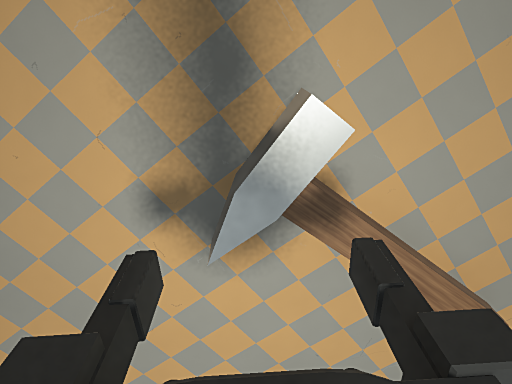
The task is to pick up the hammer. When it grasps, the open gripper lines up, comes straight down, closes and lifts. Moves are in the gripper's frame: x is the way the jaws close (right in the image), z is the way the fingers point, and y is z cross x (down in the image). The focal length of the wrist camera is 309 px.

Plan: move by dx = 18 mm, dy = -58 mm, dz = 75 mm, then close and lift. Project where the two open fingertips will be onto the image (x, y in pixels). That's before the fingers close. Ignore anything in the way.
(207, 95) and (348, 87)

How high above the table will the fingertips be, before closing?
14 mm

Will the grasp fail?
Yes

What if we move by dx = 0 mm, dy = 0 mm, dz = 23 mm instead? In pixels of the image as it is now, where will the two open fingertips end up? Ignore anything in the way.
(172, 237) and (334, 228)

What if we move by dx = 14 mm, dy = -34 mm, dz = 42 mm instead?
(199, 156) and (357, 147)

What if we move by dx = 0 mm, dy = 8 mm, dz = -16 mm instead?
(153, 314) and (361, 302)

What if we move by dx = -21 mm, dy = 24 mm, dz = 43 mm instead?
(150, 256) and (286, 248)

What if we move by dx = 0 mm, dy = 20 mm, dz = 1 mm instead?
(169, 303) and (345, 292)

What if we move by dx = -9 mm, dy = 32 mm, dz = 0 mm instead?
(152, 326) and (324, 315)
